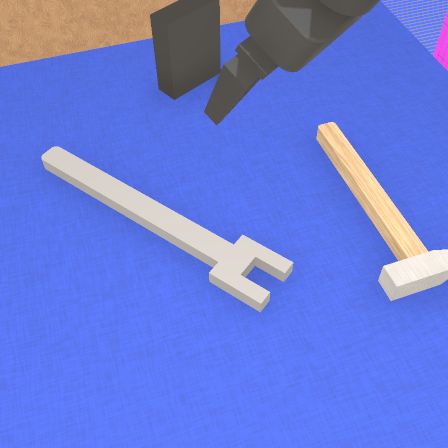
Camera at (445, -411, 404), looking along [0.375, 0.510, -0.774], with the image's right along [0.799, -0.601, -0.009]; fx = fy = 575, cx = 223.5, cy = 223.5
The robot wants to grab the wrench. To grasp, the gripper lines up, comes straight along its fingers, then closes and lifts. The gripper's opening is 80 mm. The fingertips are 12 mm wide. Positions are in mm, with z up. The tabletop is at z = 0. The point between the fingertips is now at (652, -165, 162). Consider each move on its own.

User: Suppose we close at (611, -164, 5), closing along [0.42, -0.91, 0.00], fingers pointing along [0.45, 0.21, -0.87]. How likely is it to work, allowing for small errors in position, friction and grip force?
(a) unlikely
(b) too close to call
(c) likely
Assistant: a

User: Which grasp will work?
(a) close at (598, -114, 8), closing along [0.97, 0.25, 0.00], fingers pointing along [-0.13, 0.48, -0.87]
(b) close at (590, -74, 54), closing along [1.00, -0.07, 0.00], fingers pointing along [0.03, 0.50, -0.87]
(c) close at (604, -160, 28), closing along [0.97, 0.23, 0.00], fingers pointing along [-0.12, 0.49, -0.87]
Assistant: (a)

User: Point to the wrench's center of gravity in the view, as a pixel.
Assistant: (162, 221)
